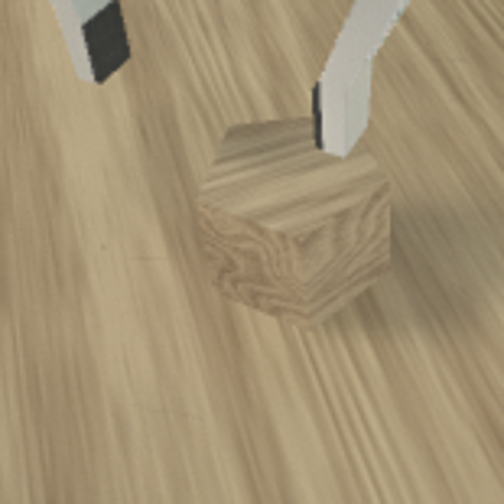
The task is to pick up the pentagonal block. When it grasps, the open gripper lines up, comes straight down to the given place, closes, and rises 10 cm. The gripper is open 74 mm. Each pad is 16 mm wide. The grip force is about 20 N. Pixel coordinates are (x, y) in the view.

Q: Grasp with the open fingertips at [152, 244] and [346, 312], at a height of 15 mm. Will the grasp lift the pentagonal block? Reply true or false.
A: true
